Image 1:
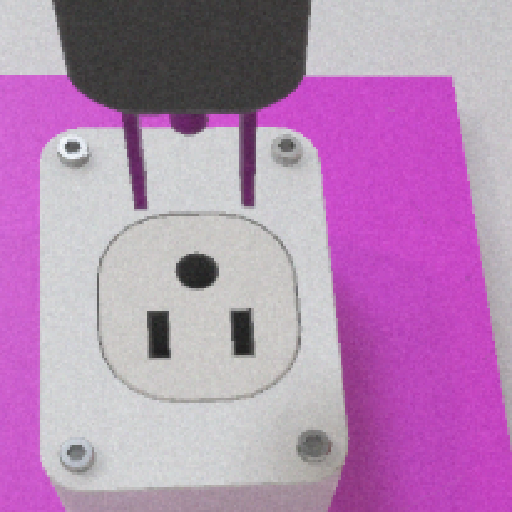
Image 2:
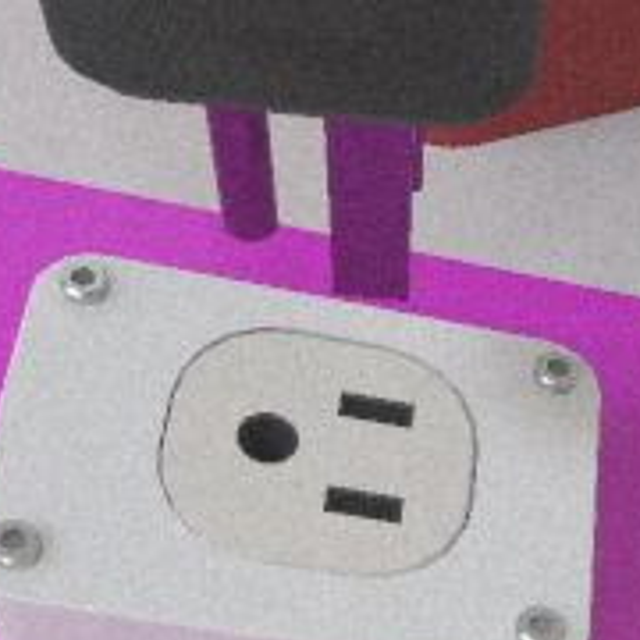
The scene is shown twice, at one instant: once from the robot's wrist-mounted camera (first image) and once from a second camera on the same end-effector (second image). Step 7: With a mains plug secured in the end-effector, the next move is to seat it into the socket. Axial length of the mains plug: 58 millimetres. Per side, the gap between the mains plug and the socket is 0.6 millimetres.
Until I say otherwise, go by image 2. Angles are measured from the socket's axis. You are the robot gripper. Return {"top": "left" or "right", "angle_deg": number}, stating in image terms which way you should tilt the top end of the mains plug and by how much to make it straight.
{"top": "right", "angle_deg": 6}
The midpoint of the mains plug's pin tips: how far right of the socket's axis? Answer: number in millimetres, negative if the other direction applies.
-1.8
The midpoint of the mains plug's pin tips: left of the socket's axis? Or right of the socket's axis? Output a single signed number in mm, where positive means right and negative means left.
-1.8
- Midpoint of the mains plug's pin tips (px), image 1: (191, 159)
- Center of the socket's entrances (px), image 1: (199, 304)
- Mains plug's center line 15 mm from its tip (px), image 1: (184, 39)
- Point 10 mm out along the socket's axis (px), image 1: (197, 262)
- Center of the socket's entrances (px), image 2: (323, 447)
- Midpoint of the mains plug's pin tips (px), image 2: (319, 233)
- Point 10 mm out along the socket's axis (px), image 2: (328, 380)
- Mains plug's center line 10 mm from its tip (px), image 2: (312, 124)
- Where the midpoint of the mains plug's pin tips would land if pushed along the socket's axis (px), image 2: (305, 445)
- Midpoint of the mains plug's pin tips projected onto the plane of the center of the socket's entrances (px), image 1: (198, 293)
